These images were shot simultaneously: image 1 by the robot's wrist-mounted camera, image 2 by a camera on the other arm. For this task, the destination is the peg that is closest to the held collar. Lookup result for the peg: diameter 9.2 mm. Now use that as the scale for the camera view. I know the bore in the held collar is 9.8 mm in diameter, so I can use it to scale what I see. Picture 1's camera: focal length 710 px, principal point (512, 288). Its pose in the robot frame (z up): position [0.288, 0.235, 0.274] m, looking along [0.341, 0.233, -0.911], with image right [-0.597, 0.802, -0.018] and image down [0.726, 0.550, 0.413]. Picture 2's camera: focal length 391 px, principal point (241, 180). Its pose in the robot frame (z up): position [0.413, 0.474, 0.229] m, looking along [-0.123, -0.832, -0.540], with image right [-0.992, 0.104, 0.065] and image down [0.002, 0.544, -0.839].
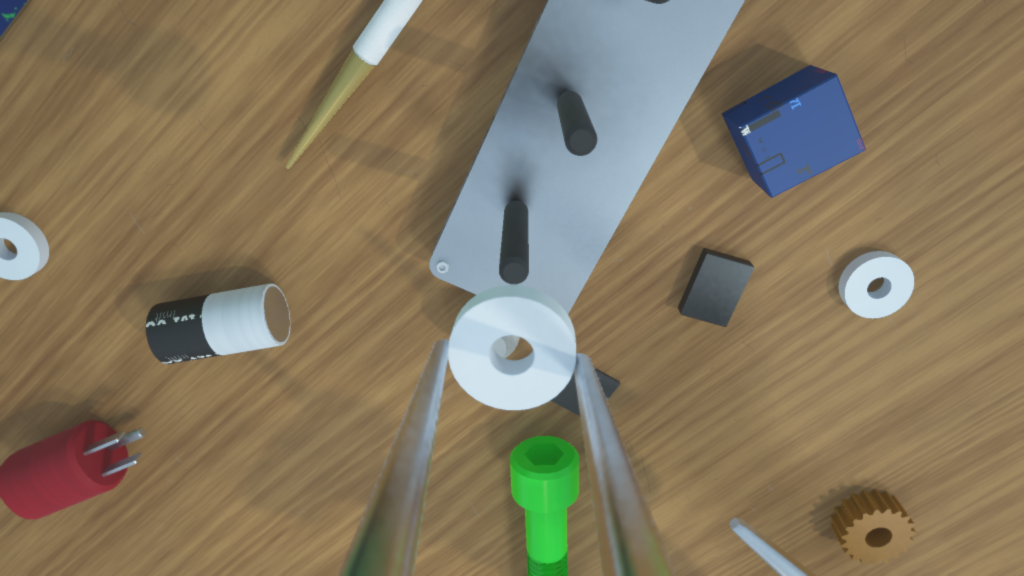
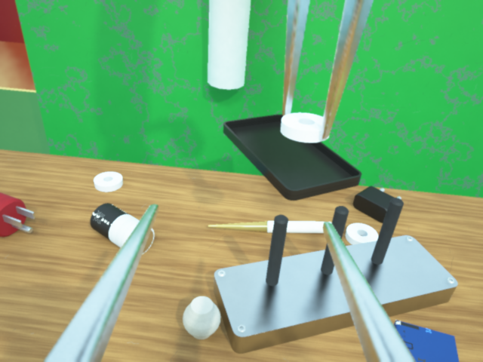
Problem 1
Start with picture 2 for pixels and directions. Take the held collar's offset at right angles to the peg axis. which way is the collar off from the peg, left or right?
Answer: right
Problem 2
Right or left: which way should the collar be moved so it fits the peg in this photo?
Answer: left
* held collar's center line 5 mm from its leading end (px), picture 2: (305, 124)
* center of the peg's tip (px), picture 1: (513, 272)
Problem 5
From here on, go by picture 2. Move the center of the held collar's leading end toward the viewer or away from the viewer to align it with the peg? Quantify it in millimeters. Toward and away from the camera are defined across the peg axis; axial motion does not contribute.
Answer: toward, 6.0 mm
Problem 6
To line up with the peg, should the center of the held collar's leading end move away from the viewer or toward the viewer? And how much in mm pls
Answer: toward, 6.0 mm
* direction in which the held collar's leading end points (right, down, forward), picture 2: [-0.05, 0.86, 0.50]
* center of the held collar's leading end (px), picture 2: (304, 132)
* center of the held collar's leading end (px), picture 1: (513, 341)
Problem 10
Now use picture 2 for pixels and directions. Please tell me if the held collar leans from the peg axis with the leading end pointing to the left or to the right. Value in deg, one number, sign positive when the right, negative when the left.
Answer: 1
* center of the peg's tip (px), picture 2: (281, 217)
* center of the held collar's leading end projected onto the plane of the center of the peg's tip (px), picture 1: (516, 247)
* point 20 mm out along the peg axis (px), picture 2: (285, 191)
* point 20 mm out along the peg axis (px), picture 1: (512, 301)
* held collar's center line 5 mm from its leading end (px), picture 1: (512, 351)
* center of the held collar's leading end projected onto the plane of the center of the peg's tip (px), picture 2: (291, 213)
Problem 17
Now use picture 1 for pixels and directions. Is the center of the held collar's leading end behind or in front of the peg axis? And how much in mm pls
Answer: in front, 8.1 mm
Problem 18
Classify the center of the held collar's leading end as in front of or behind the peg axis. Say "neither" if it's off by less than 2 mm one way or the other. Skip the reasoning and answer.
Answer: in front
